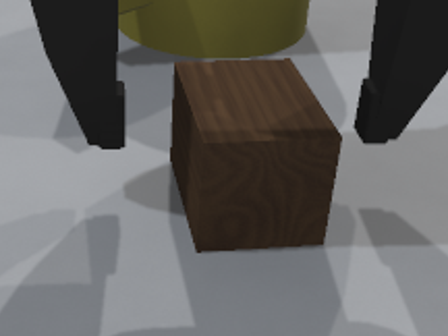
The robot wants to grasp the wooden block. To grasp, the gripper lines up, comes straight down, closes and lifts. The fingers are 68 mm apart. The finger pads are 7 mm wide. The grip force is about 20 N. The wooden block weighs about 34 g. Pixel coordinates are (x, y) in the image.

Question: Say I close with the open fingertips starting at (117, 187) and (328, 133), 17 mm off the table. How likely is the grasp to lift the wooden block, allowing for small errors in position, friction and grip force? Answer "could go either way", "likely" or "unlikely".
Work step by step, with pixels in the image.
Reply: Way in: clear.
The fingers overlap it by 17 mm from their tips.
Width at the pads: 39 mm
Once gripped, the pads press on it about 20° from head-on.
Weight: about 34 g
Center of mass: (246, 149), 3 mm horizontally from the middle of where it's gripped
The pads can hold that.
Answer: likely
